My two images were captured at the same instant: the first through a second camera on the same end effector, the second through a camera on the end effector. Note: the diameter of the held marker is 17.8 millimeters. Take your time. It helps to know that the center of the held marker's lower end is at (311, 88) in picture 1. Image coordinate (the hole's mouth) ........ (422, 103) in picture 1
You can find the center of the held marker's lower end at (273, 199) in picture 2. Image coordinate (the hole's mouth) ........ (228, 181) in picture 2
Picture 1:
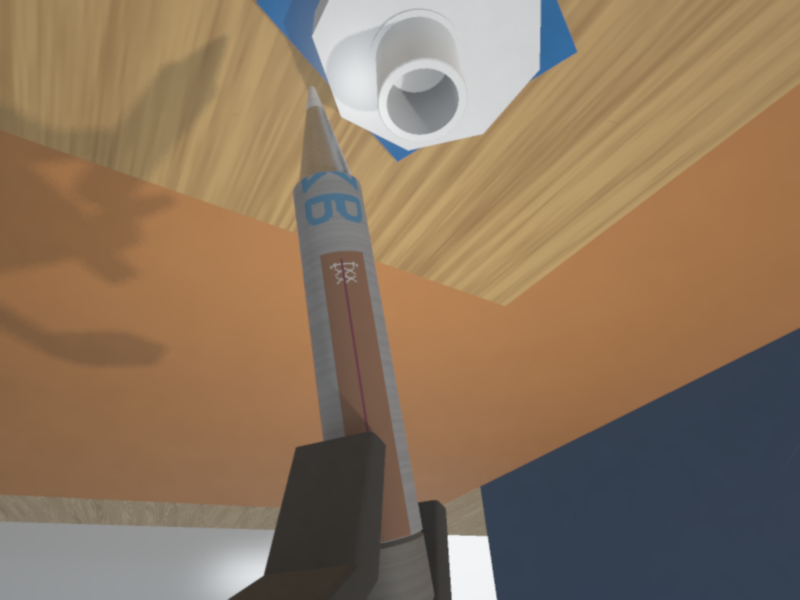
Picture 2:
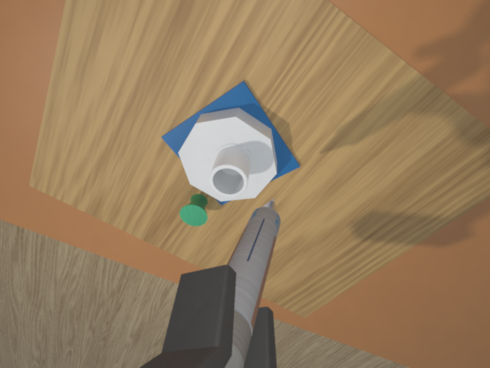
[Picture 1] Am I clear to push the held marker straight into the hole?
Not yet. Swing the held marker's rear end 8° left and 16° closer to the camera, pivoting on its leading end. Move the held marker 32.7 mm right and 8.3 mm farther from the camera. Then guide it straight in.
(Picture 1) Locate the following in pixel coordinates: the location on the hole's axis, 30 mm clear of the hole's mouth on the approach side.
(431, 166)
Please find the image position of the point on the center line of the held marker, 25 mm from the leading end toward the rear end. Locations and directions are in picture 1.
(322, 161)
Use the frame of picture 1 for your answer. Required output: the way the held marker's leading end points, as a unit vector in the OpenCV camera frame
[-0.18, -0.93, 0.33]
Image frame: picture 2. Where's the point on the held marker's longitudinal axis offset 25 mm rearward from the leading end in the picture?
(267, 214)
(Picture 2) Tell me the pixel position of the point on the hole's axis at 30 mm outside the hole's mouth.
(221, 209)
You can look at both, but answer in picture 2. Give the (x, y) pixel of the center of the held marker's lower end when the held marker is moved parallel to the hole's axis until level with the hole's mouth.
(273, 195)
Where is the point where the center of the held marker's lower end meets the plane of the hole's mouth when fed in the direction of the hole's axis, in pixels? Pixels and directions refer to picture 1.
(312, 78)
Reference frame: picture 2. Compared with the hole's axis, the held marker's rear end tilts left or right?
left
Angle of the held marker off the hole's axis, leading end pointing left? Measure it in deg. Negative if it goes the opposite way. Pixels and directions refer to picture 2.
-9
